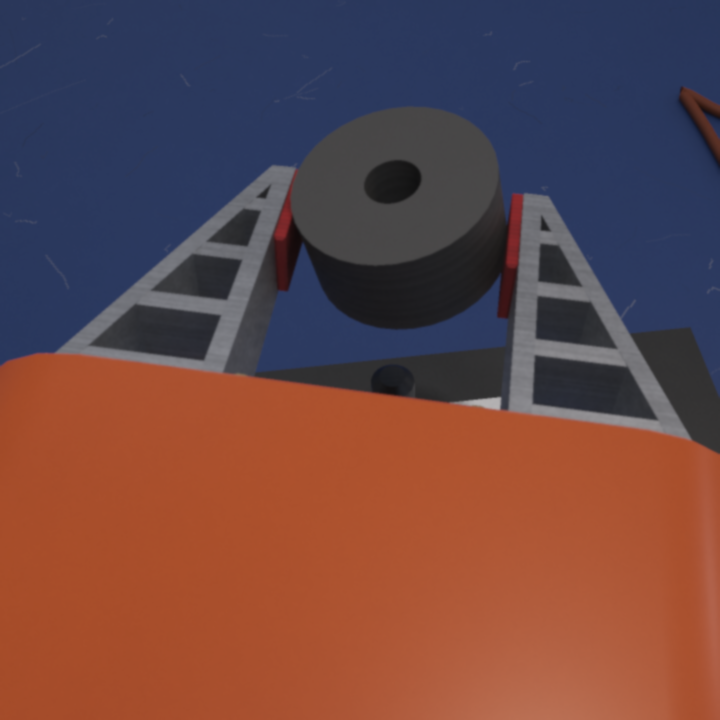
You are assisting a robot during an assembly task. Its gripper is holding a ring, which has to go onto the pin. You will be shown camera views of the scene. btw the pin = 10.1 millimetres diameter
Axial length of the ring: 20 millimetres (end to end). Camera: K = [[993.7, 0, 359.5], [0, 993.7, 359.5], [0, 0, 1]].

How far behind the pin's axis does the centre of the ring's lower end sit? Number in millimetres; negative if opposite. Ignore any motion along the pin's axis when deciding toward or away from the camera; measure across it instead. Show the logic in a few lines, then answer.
Bottom at (411, 250), pin at (392, 376)
Gap along the axis ≈ 41.1 mm
Pushed straight on, it lands at (410, 378)
Its miss has a component of 2.1 px toward the viewer
Scale that way ≈ 3.45 px/mm
Offset = 2.1 / 3.45 = 0.6 mm
Answer: -0.6
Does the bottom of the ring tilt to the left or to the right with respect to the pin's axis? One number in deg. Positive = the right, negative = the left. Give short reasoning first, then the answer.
Bottom at (411, 250)
10 mm back along its center line: (402, 217)
If it were straight, that would be at (411, 213)
The difference has a component of 9.1 px to the left
At about 5.3 px/mm, that's 9.1 / 5.3 = 1.7 mm
Its top leans asin(1.7 / 10) = 10° that way, so its bottom points to the right
Answer: +10
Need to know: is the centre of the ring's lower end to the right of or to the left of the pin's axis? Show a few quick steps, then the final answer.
Bottom at (411, 250), pin at (392, 376)
Gap along the axis ≈ 41.1 mm
Pushed straight on, it lands at (410, 378)
Its miss has a component of 18.1 px to the right
Scale that way ≈ 4.36 px/mm
Offset = 18.1 / 4.36 = 4.2 mm
Answer: Right
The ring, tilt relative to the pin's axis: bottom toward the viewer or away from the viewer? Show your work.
Bottom at (411, 250)
10 mm back along its center line: (402, 217)
If it were straight, that would be at (411, 213)
The difference has a component of 3.3 px toward the viewer
At about 3.65 px/mm, that's 3.3 / 3.65 = 0.9 mm
Its top leans asin(0.9 / 10) = 5° that way, so its bottom points away from the viewer
Answer: Away
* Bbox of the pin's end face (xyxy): [379, 365, 405, 386]
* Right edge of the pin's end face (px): (405, 376)
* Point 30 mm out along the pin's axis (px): (390, 287)
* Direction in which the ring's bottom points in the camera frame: [0.21, 0.54, 0.81]
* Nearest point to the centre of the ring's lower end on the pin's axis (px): (390, 248)
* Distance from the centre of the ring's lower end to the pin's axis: 4.2 mm
